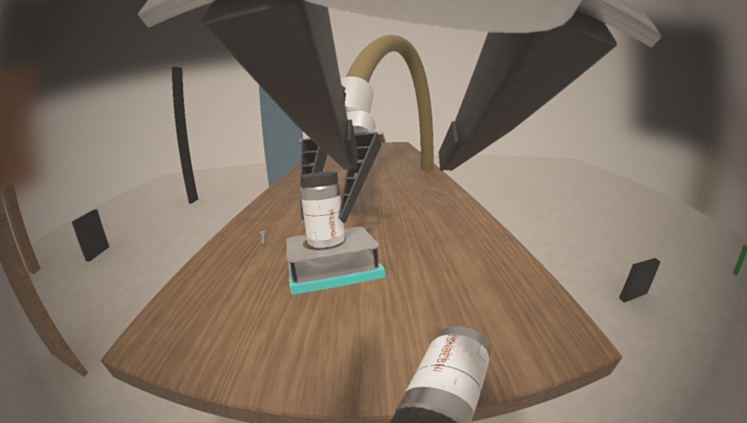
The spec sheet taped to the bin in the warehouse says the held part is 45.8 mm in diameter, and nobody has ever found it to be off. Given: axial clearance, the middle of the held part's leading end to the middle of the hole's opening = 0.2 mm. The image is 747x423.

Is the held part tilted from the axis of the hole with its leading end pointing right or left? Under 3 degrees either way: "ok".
ok
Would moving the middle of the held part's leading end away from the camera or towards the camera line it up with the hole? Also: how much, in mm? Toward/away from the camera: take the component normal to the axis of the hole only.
Unclear from this view: probably between 5.0 mm towards and 10.0 mm away. A closer look or another angle would help.
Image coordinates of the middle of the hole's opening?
(324, 241)
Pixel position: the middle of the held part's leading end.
(326, 241)
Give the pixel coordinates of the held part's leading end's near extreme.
(327, 247)
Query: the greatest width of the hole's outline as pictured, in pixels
44
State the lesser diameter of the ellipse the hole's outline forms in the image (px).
15
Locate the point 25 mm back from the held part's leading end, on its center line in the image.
(323, 222)
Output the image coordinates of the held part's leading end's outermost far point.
(325, 236)
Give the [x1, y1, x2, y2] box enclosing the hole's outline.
[302, 234, 345, 250]
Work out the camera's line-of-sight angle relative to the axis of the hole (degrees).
70
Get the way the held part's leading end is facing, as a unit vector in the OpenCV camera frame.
[0.07, 0.96, 0.26]
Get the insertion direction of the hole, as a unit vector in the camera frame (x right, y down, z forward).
[0.07, 0.96, 0.25]
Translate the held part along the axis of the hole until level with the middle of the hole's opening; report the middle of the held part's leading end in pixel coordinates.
(326, 241)
